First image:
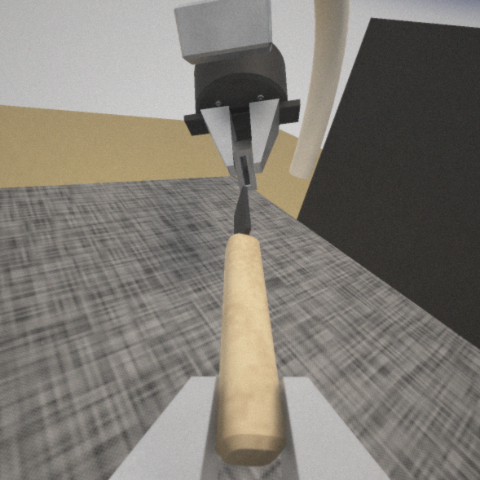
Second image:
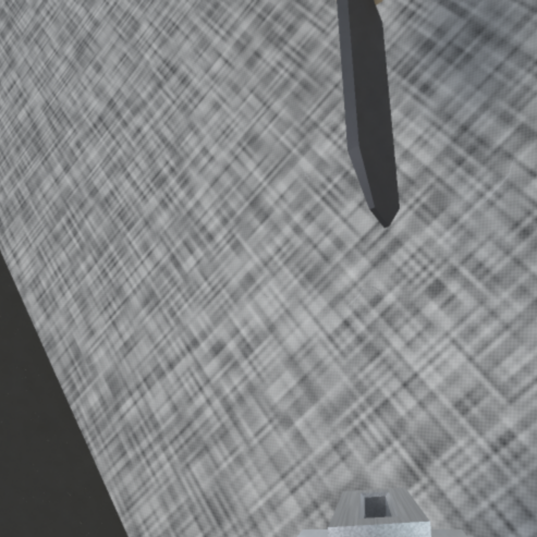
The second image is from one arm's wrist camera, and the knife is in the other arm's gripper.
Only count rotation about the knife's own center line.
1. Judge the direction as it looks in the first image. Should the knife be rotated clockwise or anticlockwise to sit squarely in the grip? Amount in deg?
Anticlockwise, 18°
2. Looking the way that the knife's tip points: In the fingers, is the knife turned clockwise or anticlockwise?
Clockwise
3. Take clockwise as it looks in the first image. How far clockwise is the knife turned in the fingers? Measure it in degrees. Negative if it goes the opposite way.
18
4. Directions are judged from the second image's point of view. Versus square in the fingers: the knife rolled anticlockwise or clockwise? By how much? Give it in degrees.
Anticlockwise, 18°
